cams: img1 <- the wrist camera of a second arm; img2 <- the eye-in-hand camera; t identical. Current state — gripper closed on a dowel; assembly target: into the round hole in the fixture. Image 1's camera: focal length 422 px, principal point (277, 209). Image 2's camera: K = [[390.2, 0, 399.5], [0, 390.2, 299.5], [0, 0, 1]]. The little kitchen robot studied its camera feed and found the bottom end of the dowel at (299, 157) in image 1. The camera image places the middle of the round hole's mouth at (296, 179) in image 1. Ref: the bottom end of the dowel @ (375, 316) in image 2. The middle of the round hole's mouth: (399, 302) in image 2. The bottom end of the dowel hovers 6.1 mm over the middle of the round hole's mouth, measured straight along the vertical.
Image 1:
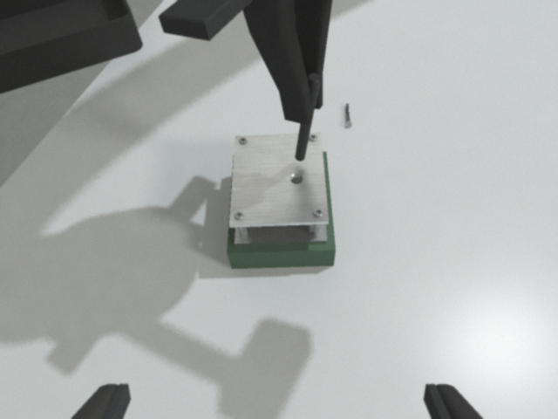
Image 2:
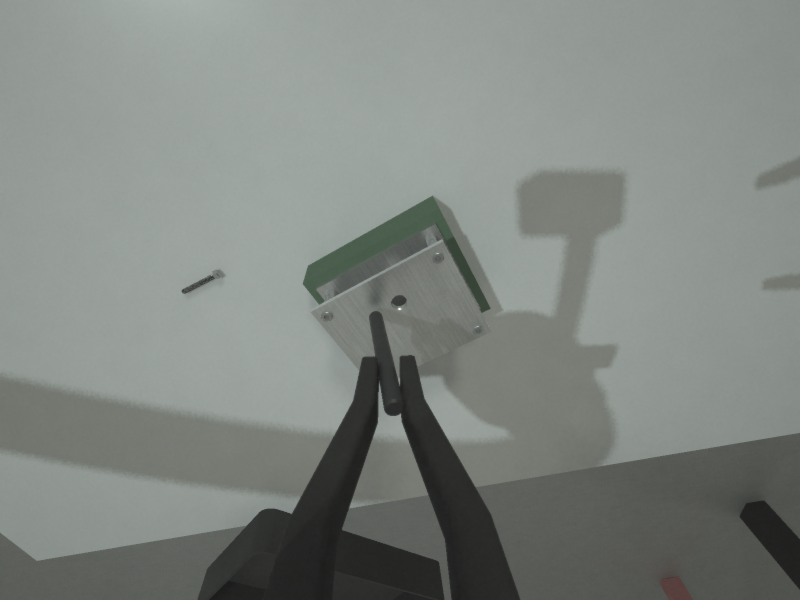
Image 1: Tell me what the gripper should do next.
Tilt the dowel's tail end 6.2° left and 7.8° to the far side, pivoting on its tip. Shift the dowel 2 mm left and 12 mm to the near side. Then guide it straight in.

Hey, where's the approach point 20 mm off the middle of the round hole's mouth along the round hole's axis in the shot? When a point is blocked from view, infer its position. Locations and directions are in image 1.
(295, 157)

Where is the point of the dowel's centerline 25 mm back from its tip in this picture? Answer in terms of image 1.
(304, 132)

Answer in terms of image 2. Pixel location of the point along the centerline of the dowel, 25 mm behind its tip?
(380, 342)

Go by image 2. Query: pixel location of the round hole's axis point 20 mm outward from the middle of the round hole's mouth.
(402, 326)

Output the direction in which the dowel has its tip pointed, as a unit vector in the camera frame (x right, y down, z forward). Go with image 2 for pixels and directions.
[-0.14, -0.37, 0.92]

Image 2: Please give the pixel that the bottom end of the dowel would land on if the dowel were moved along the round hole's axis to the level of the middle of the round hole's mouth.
(375, 309)

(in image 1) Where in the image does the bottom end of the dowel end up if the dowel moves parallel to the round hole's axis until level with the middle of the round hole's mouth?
(299, 164)

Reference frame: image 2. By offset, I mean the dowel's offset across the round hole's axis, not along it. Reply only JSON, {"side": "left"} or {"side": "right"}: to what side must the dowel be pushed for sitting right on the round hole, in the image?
{"side": "right"}

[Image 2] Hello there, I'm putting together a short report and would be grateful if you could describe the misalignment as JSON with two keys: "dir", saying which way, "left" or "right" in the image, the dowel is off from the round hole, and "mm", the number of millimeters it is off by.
{"dir": "left", "mm": 12}

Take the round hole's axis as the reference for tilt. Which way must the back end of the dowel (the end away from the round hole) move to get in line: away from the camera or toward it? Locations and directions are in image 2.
Away from the camera
